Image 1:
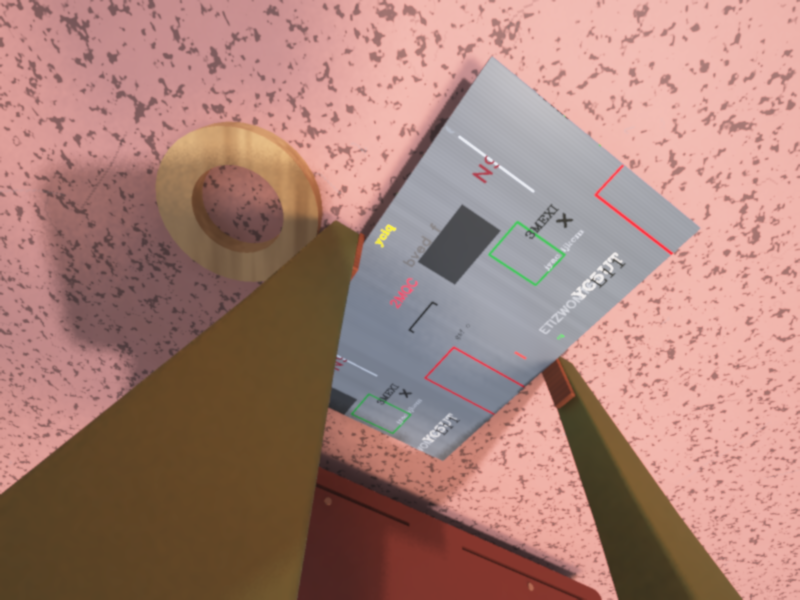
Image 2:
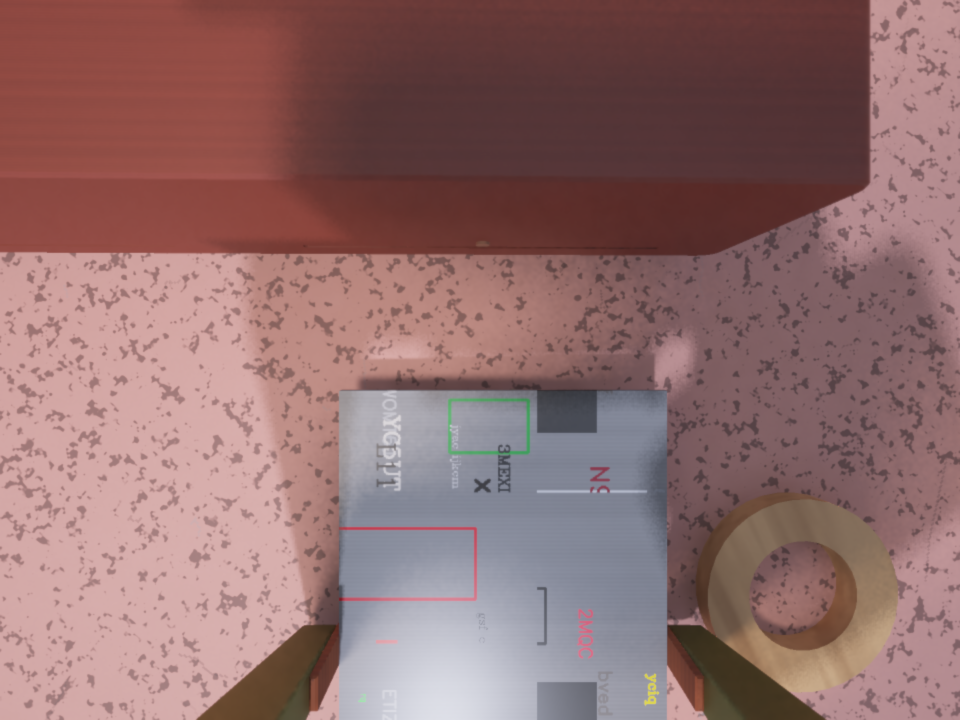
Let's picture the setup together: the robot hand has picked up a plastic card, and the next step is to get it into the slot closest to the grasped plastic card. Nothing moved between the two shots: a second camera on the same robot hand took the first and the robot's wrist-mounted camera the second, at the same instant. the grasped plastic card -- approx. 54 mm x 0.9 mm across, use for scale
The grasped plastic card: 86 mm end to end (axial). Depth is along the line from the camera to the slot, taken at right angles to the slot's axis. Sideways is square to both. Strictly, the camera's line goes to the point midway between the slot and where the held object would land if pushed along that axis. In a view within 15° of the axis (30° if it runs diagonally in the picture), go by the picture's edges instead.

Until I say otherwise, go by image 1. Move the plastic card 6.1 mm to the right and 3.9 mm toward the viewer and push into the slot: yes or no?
Yes. It's already straight, so go ahead.
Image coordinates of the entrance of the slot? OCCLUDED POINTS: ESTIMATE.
(329, 490)
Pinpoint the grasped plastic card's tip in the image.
(362, 422)
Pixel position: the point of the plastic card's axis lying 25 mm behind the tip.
(415, 363)
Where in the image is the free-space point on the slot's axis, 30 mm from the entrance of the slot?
(387, 429)
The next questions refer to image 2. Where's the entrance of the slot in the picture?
(482, 247)
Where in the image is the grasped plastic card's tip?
(502, 389)
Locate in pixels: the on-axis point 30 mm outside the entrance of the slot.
(482, 442)
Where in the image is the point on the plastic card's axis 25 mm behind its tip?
(502, 540)
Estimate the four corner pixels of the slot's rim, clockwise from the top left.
(310, 245), (651, 247), (648, 249), (312, 247)
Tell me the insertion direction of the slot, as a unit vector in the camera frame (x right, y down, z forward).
[0.00, -1.00, 0.00]
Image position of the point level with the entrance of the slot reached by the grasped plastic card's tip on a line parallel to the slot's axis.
(502, 255)
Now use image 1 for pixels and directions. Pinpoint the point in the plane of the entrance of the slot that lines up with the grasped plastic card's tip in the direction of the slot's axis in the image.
(322, 466)
